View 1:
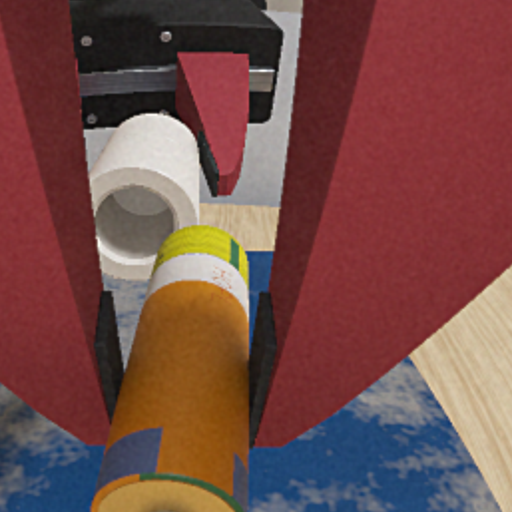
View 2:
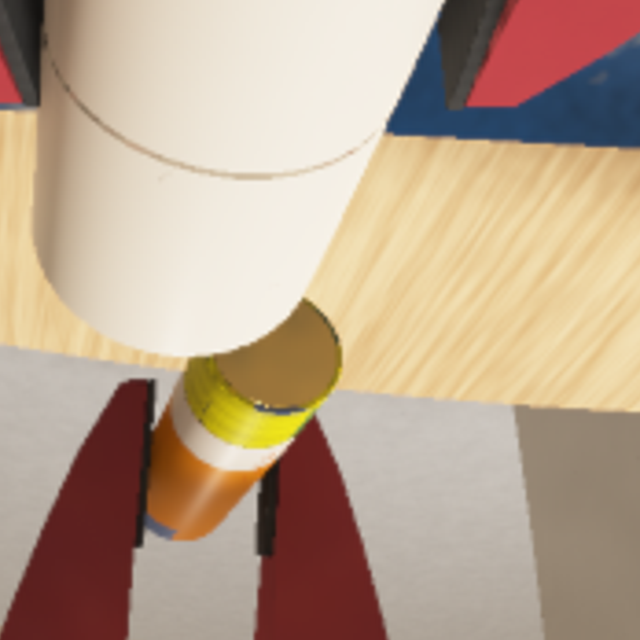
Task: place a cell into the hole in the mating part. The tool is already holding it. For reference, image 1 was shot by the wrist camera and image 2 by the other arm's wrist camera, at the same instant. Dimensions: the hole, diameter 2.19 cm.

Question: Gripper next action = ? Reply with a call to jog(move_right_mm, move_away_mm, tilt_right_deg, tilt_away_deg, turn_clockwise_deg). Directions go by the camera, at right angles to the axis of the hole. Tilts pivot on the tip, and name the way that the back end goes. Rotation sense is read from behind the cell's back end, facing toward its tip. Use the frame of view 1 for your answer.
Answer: jog(-17.9, 4.0, 3, -1, 0)
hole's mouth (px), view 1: (133, 226)
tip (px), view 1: (201, 265)
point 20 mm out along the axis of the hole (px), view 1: (124, 260)
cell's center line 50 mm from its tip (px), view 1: (181, 419)
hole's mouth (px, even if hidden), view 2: (175, 228)
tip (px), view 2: (275, 347)
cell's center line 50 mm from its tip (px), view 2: (200, 461)
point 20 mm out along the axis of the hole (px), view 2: (154, 307)
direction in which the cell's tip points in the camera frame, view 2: [0.23, -0.63, -0.74]
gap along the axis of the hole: 25.3 mm
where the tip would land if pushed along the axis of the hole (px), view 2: (320, 256)
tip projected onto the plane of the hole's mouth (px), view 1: (201, 221)

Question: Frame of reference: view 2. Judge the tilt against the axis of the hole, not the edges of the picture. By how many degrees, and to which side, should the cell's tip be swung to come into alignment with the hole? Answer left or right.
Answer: 3 degrees, left
